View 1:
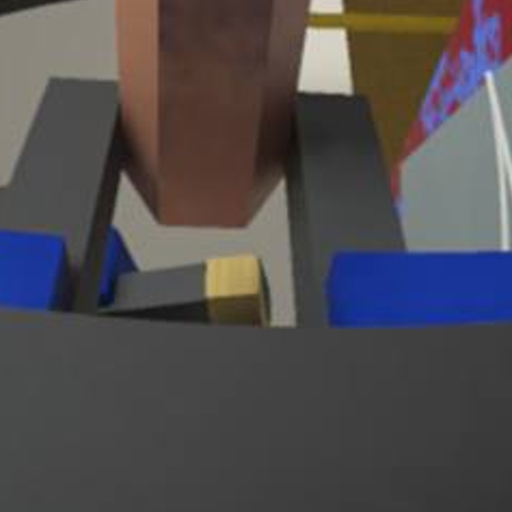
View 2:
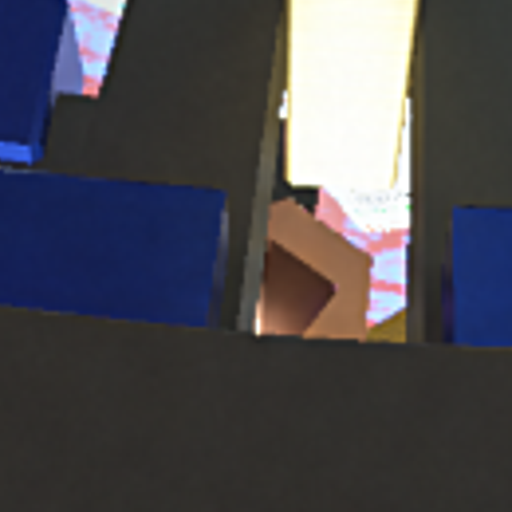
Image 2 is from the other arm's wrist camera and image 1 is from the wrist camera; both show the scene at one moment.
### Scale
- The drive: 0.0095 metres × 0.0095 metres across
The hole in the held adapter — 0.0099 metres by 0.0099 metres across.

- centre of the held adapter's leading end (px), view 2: (276, 295)
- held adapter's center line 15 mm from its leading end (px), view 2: (270, 329)
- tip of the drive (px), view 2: (343, 140)
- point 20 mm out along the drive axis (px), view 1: (215, 195)
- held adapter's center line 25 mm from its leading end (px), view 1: (211, 29)
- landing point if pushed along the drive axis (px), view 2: (273, 138)
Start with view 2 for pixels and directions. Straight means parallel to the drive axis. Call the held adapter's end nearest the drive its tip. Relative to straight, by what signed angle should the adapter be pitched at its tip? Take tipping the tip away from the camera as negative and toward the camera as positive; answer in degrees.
-12°
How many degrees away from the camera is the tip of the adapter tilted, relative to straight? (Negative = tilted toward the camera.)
-12°
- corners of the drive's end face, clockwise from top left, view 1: (207, 258), (257, 254), (258, 293), (205, 297)
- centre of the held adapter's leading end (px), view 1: (203, 176)
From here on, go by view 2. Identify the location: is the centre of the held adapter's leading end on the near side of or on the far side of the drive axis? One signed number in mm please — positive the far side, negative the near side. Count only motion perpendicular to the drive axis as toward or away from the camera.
0.0
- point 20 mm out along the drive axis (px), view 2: (335, 254)
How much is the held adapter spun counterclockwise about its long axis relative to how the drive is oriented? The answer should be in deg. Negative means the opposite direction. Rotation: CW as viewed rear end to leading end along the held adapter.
31
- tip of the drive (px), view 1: (232, 275)
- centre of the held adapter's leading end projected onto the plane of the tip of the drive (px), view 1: (230, 301)
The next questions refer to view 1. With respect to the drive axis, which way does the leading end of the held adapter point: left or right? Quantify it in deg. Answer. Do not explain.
left, 11°
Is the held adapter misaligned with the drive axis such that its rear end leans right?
yes
